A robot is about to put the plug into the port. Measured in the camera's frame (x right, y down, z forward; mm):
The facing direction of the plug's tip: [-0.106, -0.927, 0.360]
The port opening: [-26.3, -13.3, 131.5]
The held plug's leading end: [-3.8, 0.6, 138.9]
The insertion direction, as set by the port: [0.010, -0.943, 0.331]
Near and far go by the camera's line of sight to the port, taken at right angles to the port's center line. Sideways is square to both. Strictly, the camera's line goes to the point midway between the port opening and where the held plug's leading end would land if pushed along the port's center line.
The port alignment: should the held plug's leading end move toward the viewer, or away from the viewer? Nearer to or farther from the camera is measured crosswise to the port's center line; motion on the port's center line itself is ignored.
Toward
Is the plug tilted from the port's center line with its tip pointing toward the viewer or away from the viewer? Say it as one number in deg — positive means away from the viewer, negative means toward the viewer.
3
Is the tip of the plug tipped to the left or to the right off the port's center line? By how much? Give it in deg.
Left, 6°
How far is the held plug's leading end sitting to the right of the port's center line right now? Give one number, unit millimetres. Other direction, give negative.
23.9
